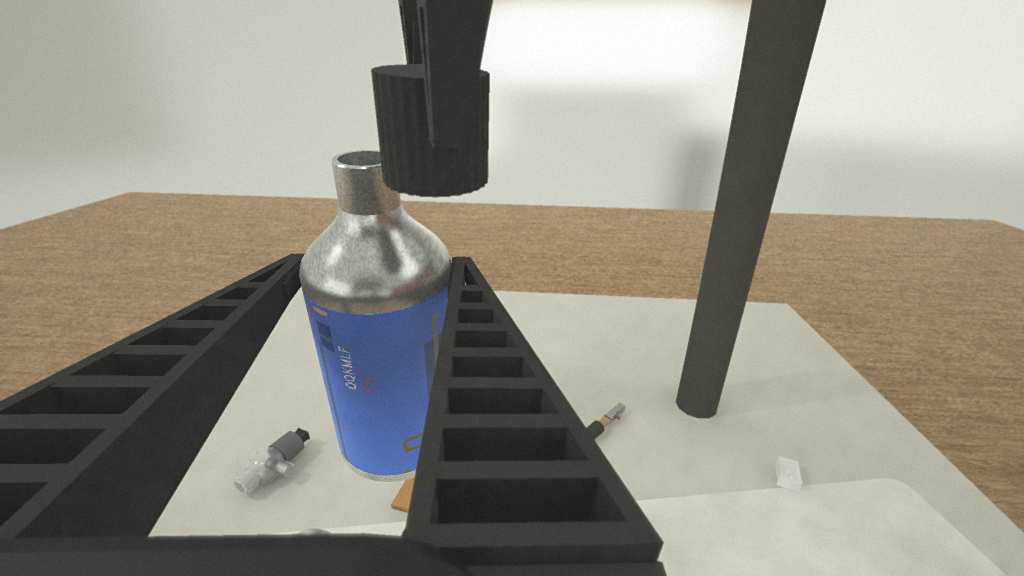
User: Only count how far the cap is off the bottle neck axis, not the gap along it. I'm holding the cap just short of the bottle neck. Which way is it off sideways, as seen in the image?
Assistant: Right.
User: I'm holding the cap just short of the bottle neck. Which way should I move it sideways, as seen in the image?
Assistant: Left.
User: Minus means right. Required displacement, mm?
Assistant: 17.4 mm
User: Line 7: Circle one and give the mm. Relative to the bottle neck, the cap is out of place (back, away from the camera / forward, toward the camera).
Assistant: Forward, toward the camera, 28.2 mm
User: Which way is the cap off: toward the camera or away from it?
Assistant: Toward the camera, 28.2 mm.
